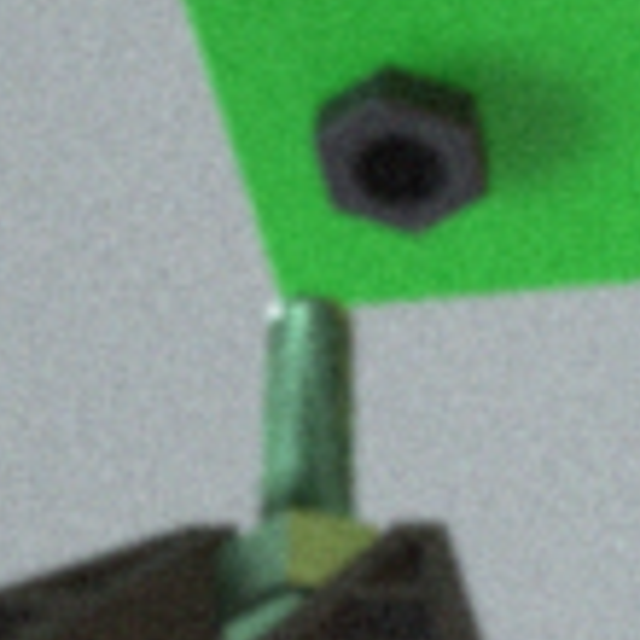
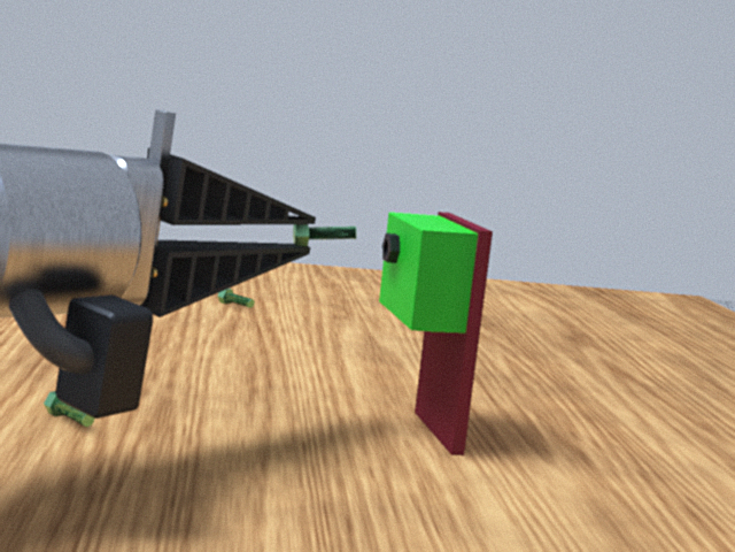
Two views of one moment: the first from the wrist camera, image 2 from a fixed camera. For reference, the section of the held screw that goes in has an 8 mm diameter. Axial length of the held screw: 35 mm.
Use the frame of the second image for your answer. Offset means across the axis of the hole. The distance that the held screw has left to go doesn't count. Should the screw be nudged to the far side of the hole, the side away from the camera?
No
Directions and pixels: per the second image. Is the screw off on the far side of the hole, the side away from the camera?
Yes
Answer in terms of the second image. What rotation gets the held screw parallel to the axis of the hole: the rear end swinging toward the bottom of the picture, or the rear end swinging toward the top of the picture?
up
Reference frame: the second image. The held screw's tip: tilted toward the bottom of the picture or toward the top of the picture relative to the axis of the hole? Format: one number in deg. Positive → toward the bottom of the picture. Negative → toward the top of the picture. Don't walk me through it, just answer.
-5
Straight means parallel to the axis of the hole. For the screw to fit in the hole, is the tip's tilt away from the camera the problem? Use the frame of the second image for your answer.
No
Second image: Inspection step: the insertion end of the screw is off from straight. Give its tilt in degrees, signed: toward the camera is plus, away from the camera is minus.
4°
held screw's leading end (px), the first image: [311, 321]
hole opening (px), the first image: [399, 172]
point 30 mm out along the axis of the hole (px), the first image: [369, 391]
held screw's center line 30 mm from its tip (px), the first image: [306, 590]
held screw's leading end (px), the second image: [355, 232]
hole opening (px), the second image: [385, 247]
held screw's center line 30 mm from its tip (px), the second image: [302, 233]
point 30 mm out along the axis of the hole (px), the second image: [334, 244]
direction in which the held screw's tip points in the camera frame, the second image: [0.98, -0.03, 0.18]
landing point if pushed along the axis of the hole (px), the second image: [386, 234]
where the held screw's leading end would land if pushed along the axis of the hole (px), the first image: [333, 197]
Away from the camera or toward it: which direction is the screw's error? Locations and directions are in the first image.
Away from the camera.
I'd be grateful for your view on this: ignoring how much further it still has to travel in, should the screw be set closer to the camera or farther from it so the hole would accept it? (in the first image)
closer
